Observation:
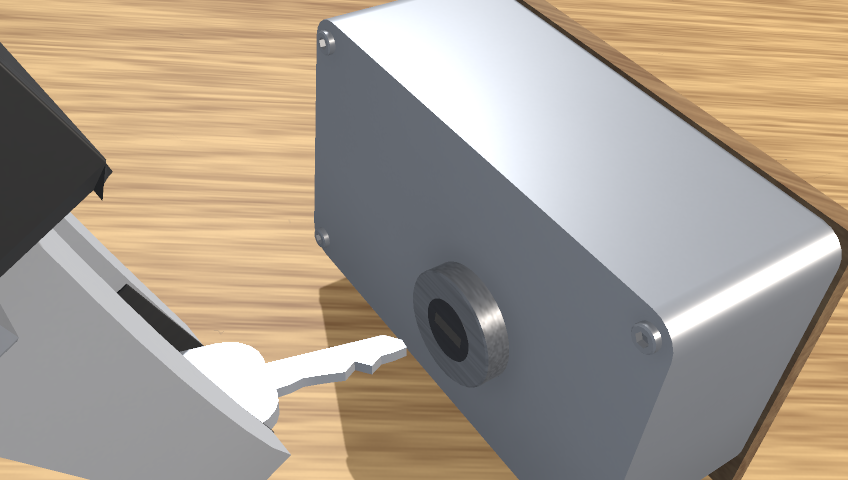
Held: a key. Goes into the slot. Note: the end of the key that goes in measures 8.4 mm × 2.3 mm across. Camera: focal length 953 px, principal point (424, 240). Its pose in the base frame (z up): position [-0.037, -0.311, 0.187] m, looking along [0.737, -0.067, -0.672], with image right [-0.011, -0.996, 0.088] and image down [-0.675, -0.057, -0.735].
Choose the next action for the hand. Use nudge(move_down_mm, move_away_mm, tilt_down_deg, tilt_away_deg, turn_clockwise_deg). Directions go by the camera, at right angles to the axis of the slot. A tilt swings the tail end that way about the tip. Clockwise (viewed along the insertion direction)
nudge(0.5, 0.5, 11, -8, 11)
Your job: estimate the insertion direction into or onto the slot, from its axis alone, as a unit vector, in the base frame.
[0.56, -0.83, 0.00]
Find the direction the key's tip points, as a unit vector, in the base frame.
[0.36, -0.93, 0.01]
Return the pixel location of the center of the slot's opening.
(447, 330)
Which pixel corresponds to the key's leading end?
(404, 347)
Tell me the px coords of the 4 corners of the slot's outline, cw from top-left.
(435, 311), (461, 339), (459, 348), (434, 321)
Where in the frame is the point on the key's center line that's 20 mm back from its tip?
(310, 371)
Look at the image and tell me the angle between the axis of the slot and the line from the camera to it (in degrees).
63
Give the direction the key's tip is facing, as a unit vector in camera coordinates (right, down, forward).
[0.93, -0.19, 0.32]
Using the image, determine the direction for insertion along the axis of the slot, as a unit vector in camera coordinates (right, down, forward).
[0.82, -0.33, 0.47]
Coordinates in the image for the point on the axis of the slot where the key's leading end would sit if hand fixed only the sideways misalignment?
(404, 350)
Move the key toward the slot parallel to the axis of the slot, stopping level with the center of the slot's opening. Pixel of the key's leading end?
(447, 327)
